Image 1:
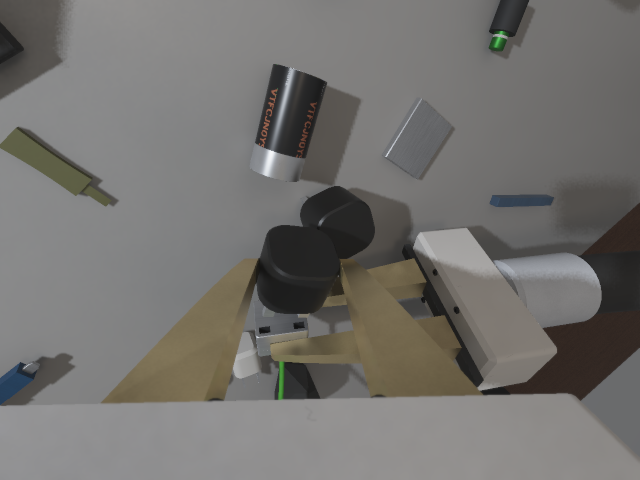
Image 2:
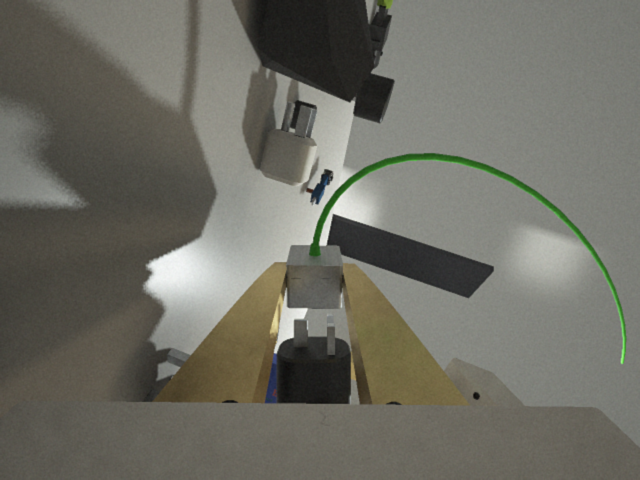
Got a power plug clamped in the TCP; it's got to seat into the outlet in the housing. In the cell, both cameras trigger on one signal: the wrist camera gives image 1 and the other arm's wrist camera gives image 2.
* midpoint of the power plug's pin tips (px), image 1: (283,302)
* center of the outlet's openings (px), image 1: (280,315)
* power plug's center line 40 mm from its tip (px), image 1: (300,259)
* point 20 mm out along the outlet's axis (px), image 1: (279,296)
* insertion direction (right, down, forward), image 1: [-0.06, 0.73, 0.69]
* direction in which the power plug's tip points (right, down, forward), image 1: [-0.31, 0.71, 0.63]
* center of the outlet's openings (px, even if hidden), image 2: (314,294)
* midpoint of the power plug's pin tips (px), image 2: (313,319)
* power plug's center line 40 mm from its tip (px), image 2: (313,388)
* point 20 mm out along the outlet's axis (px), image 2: (313,326)
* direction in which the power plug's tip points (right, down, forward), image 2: [0.00, -1.00, -0.03]
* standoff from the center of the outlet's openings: 14.1 mm
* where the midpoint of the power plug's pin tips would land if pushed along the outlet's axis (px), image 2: (314,296)
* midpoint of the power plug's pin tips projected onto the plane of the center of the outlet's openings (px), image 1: (283,315)
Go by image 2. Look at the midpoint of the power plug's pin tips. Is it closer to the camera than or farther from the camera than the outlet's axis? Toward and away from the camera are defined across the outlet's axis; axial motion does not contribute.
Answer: closer
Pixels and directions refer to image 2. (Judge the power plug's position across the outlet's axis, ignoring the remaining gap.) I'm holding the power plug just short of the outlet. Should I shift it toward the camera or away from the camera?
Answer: I should shift it away from the camera.
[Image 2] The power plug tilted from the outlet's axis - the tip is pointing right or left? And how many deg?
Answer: left, 1 degree
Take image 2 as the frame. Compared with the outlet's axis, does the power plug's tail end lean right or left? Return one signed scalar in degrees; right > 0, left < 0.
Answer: 1
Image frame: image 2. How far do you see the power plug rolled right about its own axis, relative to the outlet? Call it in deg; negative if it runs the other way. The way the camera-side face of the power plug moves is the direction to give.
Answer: -1
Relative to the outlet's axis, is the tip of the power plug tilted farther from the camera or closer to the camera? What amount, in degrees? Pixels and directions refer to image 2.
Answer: farther, 15 degrees
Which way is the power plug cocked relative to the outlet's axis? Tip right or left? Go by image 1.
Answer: left
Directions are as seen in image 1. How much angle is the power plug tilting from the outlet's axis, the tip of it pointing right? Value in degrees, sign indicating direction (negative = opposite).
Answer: -15
